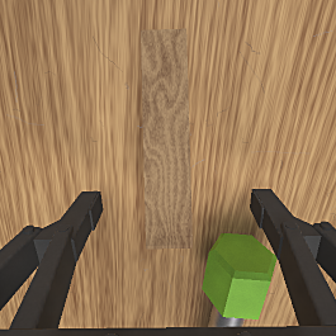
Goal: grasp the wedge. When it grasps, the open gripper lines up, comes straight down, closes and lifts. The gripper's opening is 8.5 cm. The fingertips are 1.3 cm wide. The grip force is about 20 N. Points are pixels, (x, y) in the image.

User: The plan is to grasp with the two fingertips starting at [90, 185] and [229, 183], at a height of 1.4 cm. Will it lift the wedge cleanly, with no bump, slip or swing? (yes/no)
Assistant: yes
